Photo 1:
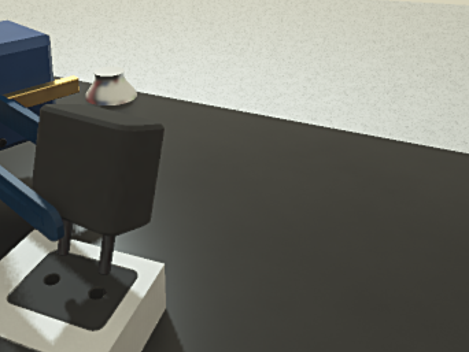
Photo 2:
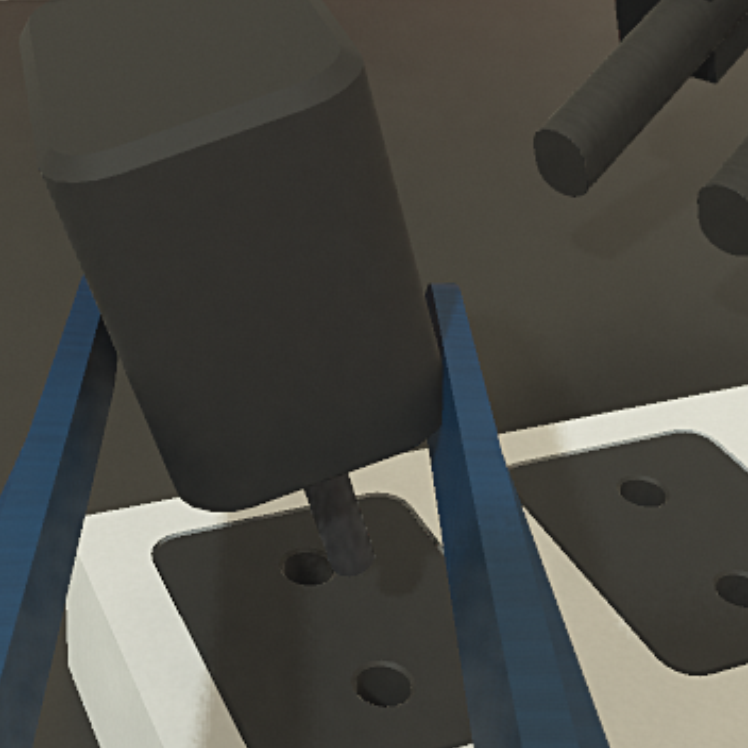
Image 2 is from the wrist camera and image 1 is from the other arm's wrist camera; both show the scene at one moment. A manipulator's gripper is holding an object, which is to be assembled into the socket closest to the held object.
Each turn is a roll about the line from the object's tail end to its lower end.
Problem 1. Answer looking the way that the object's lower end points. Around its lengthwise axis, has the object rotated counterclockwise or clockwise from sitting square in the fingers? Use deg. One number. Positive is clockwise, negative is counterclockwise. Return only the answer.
-13
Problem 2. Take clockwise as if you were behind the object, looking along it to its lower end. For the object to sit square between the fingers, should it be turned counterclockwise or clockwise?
clockwise
